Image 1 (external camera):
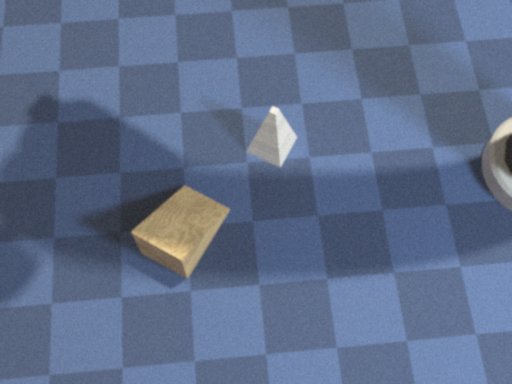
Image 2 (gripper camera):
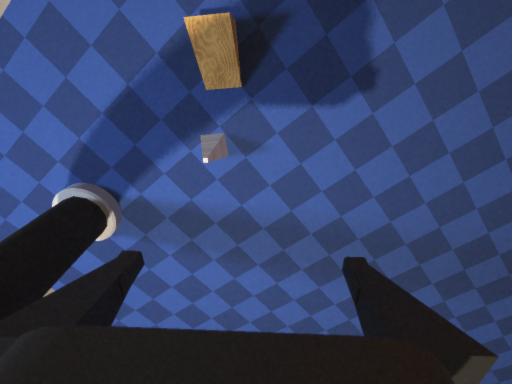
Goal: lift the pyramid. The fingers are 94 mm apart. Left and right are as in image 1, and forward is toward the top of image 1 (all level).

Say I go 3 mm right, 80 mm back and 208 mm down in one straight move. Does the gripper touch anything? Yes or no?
No
